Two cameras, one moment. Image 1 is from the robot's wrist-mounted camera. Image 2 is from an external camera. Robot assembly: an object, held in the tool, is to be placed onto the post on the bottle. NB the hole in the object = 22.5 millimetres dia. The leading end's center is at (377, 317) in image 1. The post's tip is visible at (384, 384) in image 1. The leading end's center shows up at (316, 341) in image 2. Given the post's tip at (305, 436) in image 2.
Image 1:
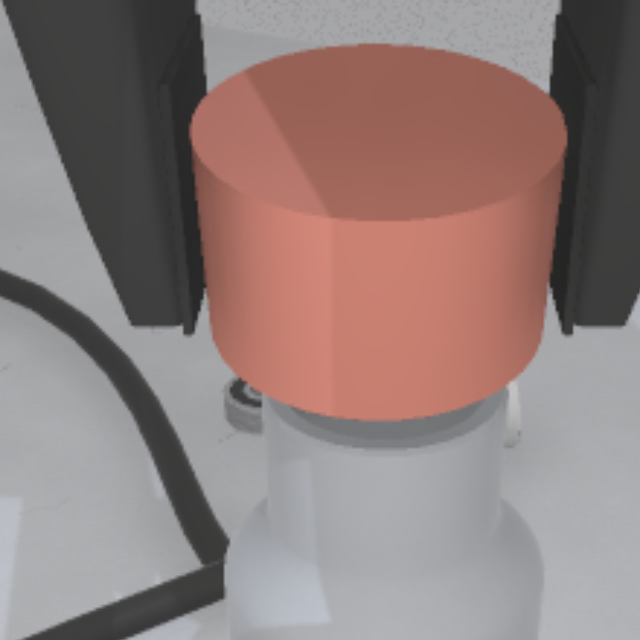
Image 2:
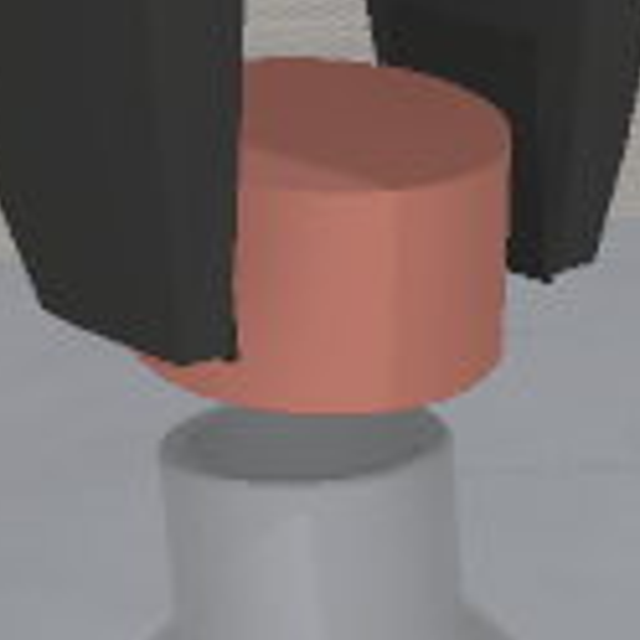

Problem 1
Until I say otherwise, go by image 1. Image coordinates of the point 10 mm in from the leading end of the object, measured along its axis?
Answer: (378, 204)
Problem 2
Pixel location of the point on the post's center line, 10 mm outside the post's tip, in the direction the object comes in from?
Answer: (385, 277)
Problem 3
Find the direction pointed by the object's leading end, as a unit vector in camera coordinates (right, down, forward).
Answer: [-0.01, 0.71, 0.70]
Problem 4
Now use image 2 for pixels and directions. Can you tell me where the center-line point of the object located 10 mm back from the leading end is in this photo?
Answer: (318, 209)
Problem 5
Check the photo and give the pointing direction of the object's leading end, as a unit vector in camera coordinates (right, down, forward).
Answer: [-0.12, 0.85, 0.51]
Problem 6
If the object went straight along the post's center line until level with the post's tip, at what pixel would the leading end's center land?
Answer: (325, 449)
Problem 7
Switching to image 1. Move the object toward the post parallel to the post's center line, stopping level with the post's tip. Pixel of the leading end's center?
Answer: (377, 405)
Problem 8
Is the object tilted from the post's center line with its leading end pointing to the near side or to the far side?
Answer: far side
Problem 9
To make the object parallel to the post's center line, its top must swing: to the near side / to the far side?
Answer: far side
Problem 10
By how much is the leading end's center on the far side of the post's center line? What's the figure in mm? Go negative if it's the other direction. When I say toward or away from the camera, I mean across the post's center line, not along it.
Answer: -3.4
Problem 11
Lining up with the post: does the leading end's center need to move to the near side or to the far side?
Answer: far side
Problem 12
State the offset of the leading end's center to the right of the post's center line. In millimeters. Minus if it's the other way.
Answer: -0.7
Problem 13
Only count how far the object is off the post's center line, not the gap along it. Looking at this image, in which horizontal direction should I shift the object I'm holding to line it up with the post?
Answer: To the right.
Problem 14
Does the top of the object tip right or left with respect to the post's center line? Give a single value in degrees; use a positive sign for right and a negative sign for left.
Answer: 1
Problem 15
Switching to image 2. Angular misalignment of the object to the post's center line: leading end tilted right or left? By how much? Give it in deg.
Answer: 5 degrees left
